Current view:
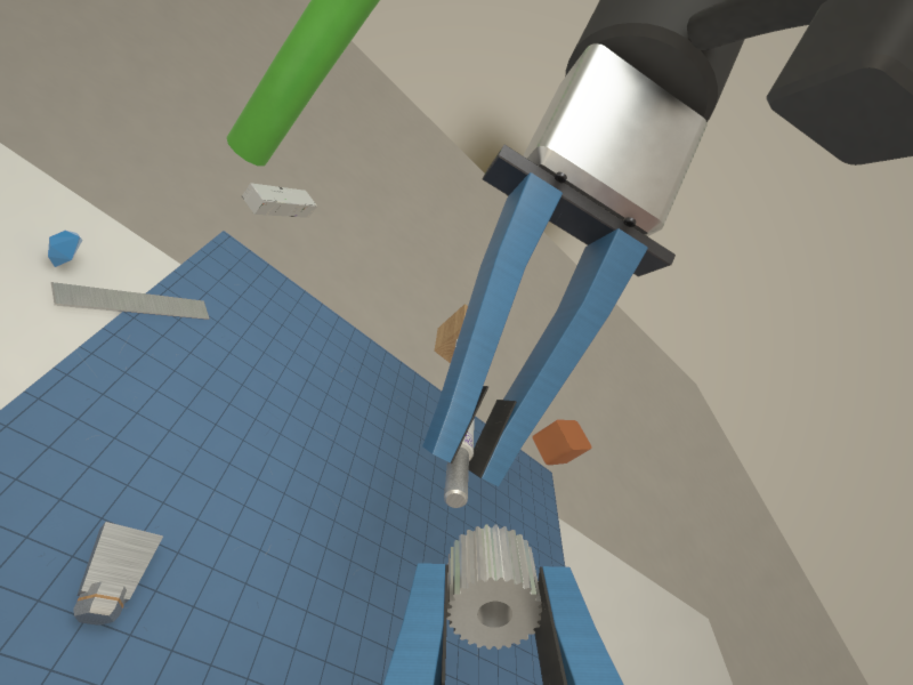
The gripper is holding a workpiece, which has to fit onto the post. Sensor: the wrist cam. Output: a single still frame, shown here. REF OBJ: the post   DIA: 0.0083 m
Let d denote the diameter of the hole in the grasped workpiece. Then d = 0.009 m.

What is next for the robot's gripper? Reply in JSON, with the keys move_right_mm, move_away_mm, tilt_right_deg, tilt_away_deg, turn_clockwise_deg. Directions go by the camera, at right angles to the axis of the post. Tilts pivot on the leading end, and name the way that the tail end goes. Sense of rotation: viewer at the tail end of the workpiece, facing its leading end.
{"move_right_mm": -11.4, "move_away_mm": 3.5, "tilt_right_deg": -2, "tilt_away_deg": 5, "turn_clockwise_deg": 0}
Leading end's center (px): (490, 558)
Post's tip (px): (455, 500)
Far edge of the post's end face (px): (455, 507)
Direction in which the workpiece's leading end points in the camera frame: [0.00, -0.34, 0.94]
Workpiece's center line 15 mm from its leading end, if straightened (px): (491, 606)
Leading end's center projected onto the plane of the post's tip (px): (488, 493)
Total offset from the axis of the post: 12 mm
